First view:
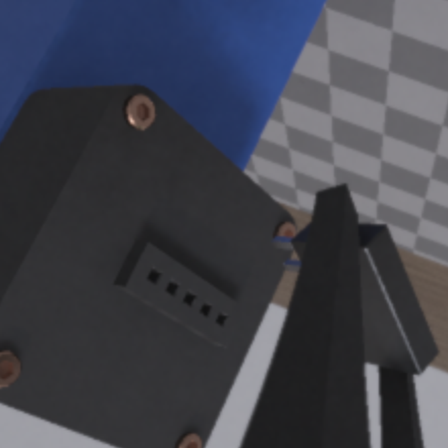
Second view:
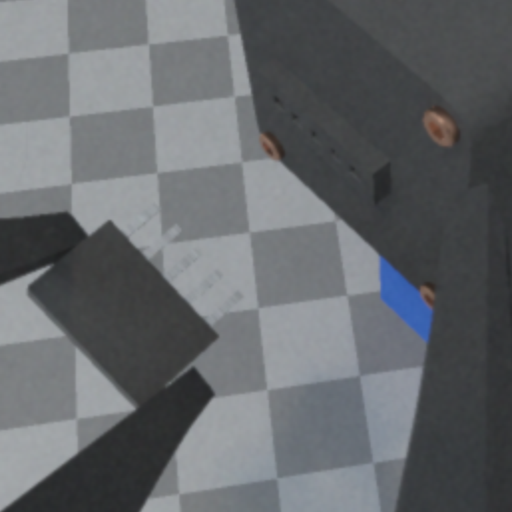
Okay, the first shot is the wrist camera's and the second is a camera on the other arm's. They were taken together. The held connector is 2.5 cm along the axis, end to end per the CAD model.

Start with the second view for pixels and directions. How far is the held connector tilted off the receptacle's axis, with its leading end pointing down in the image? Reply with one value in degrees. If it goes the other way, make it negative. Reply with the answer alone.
-4
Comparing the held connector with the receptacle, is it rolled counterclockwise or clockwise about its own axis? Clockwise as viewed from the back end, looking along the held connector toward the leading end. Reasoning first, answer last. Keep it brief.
Across its leading end, its midline runs from [154, 202] to [243, 297]
Matched to the receptacle, that would run from [155, 214] to [243, 288]
So it's rolled about 25° clockwise
Answer: clockwise
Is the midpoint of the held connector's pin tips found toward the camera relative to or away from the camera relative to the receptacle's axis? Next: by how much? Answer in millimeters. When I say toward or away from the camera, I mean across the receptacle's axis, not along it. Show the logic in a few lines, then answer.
The second view: leading end at [199, 250], receptacle at [315, 137]
The first view: leading end at [299, 287], receptacle at [190, 298]
Let g be the gap along the axis, d the offset away from the second view's camera, and s the offset downward in the second view
s ≈ 3.8 mm
In the second view it looks 27.4 mm out along the axis: 0.94 g + 0.35 d = 27.4
In the first view it looks -6.5 mm across the axis (down is positive): -0.69 d - 0.72 s = -6.5
Solving: g = 27.1 mm, d = 5.5 mm
Answer: away, 5.5 mm
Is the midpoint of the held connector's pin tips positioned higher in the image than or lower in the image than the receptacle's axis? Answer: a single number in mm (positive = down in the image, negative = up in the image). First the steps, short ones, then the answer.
Leading end at [199, 250], receptacle at [315, 137]
Gap along the axis ≈ 27.3 mm
Pushed straight in, it lands at [320, 161]
Its miss has a component of 21.7 px down in the image
Scale that way ≈ 5.72 px/mm
Offset = 21.7 / 5.72 = 3.8 mm
Answer: 3.8
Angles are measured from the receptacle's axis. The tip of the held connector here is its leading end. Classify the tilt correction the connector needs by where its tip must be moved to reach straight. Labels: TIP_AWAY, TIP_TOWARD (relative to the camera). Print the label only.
TIP_TOWARD
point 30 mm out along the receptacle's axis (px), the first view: [297, 323]
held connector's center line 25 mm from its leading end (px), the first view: [403, 303]
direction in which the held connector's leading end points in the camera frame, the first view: [-0.71, -0.12, 0.69]
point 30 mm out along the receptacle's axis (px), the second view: [177, 237]
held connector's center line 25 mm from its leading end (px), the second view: [85, 349]
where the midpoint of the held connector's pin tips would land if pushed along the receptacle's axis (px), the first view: [202, 268]
